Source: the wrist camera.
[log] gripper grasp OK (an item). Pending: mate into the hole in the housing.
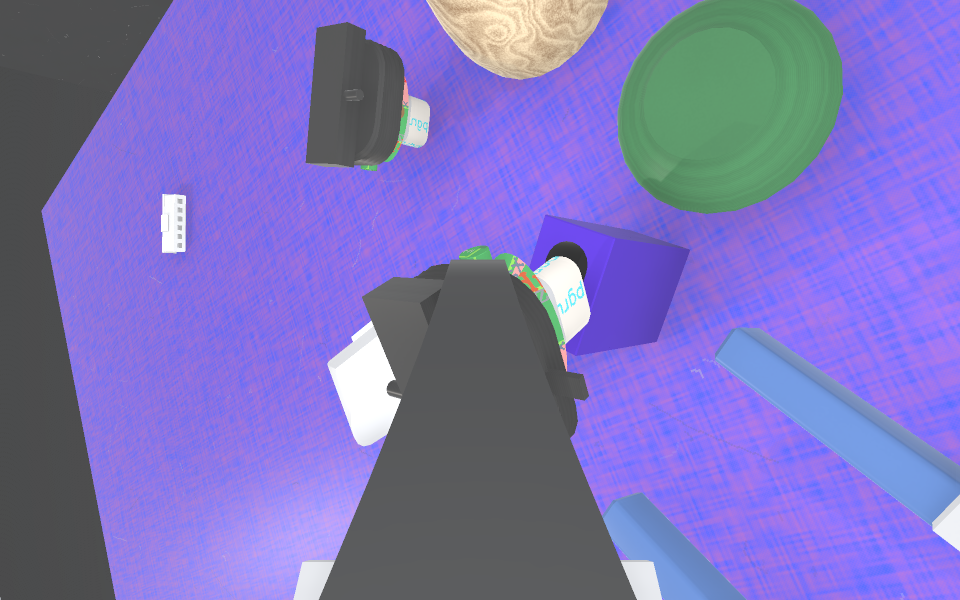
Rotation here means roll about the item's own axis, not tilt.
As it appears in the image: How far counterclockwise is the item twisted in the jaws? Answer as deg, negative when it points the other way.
+22
